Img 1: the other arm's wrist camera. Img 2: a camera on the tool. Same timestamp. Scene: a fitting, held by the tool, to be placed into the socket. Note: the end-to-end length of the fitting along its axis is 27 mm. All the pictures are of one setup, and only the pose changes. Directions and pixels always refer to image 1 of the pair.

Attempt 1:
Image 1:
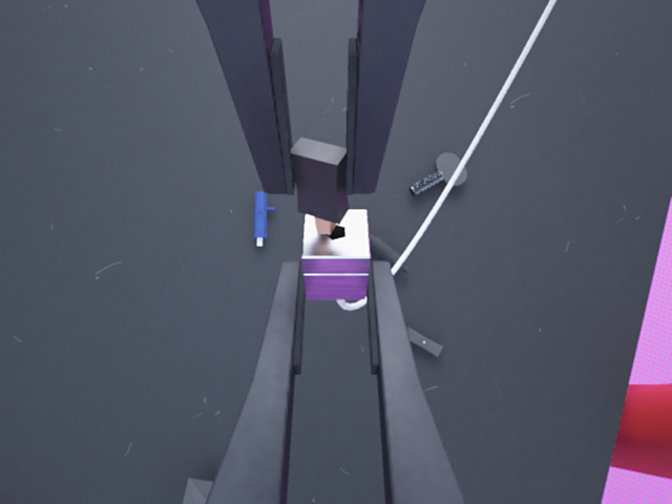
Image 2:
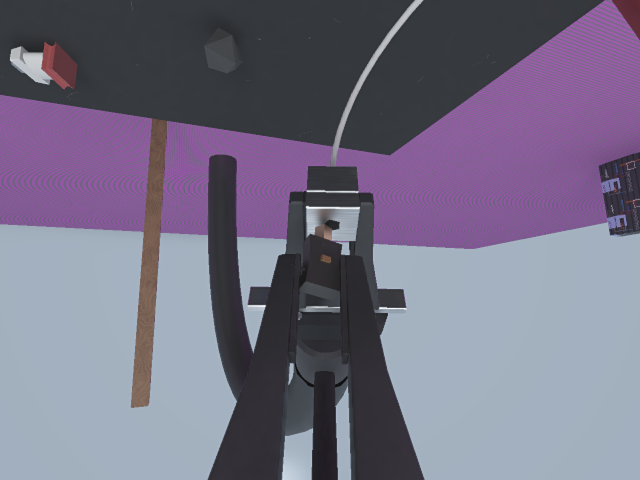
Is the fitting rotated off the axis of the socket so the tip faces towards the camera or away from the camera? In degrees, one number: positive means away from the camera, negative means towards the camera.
-1
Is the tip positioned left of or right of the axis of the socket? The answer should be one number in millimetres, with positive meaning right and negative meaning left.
-3.3
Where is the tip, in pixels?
(325, 227)
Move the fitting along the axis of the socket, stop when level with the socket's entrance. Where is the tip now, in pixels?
(325, 232)

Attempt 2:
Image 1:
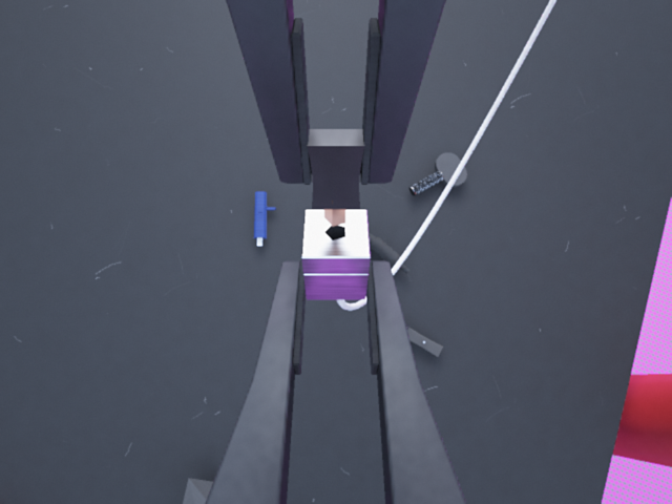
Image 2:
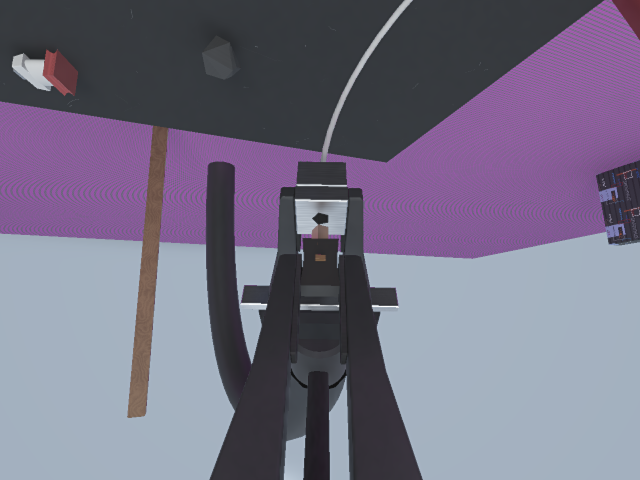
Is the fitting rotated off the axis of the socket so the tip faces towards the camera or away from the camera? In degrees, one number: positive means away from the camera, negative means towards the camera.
0
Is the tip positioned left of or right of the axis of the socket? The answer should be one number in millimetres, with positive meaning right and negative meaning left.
0.0
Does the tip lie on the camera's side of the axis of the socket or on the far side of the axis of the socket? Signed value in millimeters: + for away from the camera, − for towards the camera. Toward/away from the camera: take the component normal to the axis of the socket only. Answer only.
0.0
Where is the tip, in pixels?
(335, 218)
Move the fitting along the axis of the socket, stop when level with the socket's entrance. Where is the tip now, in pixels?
(335, 232)

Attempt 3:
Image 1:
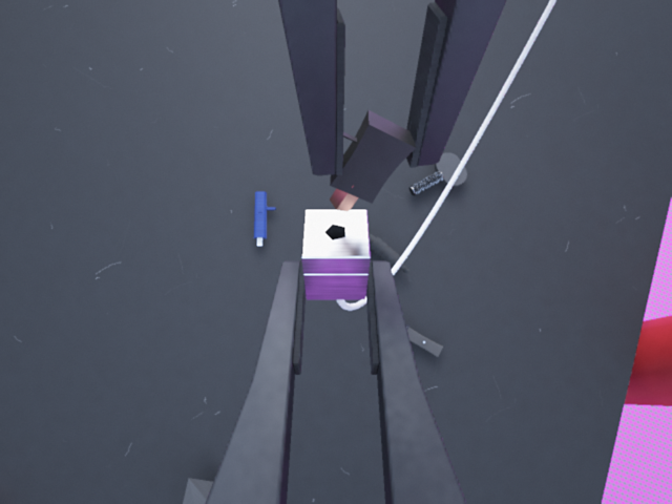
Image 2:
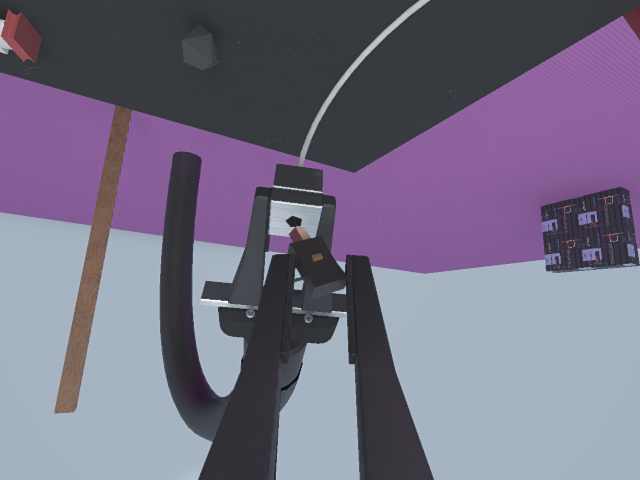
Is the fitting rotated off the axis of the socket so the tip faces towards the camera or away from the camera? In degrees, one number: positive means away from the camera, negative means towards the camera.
-2
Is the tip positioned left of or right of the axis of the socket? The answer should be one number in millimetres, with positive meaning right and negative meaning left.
1.0
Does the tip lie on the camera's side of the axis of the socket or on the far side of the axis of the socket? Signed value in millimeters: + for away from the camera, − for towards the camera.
3.3
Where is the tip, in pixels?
(339, 204)
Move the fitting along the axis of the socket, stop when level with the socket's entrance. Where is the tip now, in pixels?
(339, 223)
